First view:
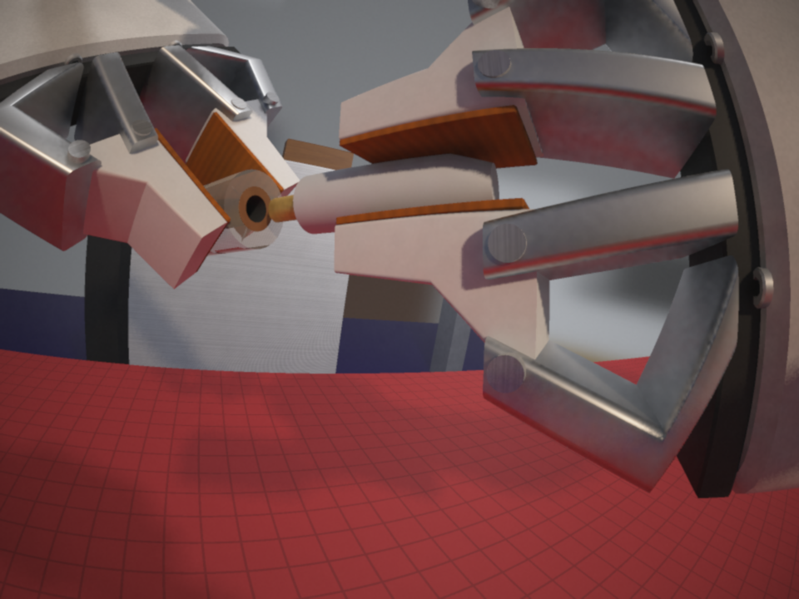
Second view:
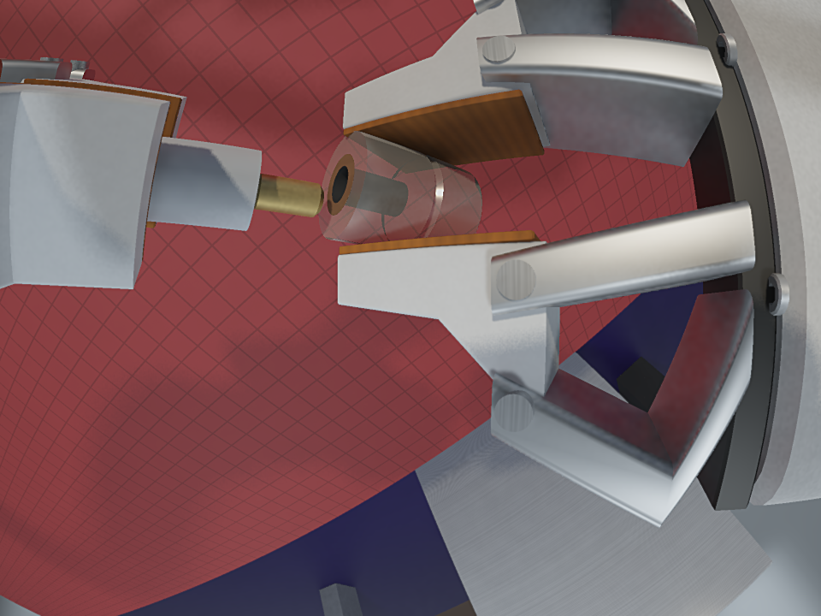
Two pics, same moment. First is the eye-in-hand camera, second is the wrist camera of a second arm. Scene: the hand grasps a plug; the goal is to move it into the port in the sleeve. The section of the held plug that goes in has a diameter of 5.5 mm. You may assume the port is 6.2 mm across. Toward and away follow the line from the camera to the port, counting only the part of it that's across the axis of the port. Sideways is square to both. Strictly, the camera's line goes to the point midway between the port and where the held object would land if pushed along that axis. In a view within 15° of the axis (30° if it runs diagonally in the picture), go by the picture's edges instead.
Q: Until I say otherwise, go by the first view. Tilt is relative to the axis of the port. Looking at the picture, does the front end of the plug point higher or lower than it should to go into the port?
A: higher

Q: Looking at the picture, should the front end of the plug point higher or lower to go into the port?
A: lower

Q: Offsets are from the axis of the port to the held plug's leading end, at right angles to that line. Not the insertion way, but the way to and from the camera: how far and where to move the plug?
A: 3.2 mm closer to the camera

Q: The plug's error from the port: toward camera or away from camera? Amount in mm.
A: Away from camera, 3.2 mm.

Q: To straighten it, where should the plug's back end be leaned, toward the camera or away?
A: It should be leaned toward the camera.

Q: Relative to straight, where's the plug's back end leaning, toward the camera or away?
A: It's leaning away from the camera.
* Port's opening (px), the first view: (256,208)
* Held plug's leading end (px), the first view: (274,210)
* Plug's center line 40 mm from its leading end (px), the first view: (449,189)
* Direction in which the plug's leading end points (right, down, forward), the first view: [-0.91, -0.03, 0.41]
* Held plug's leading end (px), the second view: (319,201)
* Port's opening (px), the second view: (339,184)
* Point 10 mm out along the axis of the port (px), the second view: (279,170)
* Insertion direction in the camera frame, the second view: [0.82, 0.08, 0.57]
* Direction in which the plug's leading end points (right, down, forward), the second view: [0.84, 0.06, 0.54]
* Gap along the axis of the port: 0.23 cm
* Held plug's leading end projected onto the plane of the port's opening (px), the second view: (333,204)
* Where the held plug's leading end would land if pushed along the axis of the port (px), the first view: (267,212)
